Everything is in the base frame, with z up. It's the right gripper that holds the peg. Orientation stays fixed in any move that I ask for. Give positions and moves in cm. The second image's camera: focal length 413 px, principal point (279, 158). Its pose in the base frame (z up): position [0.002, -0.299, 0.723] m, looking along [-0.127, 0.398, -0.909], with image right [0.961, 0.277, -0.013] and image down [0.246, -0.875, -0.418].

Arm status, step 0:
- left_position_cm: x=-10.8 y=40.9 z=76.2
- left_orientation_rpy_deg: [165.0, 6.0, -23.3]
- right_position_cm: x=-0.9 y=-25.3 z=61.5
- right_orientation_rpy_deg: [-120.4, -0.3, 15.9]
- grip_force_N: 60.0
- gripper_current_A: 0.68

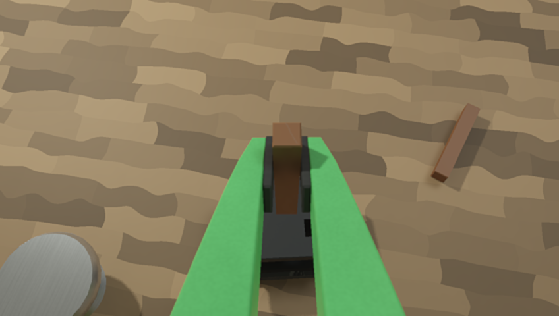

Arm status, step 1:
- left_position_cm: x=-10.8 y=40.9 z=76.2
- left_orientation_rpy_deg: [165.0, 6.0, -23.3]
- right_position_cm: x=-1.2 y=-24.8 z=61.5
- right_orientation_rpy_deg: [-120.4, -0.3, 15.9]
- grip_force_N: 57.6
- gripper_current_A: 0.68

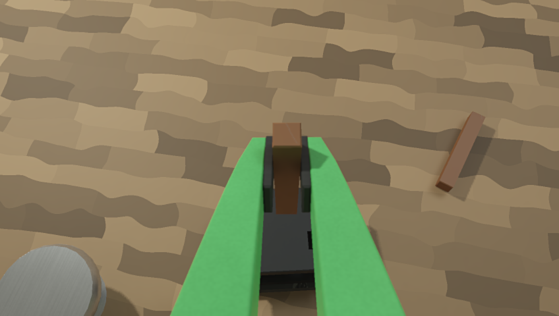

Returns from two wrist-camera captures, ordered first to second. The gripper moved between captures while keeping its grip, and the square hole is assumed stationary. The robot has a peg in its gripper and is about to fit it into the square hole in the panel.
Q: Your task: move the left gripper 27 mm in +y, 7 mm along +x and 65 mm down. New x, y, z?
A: x=-10.1 y=43.6 z=69.7
